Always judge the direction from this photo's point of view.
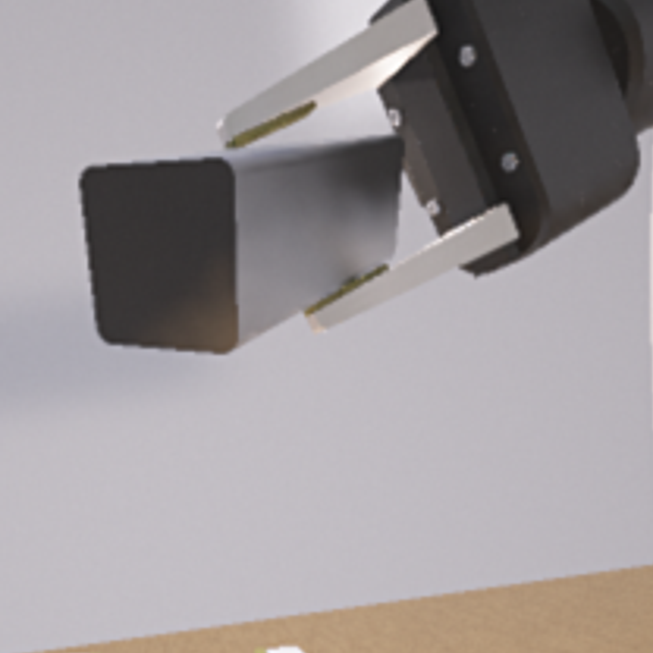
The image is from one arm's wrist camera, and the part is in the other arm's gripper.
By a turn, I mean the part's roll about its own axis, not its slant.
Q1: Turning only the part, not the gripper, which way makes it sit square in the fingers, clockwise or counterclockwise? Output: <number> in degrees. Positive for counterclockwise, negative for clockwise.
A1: 29.3

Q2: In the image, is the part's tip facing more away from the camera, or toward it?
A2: Toward
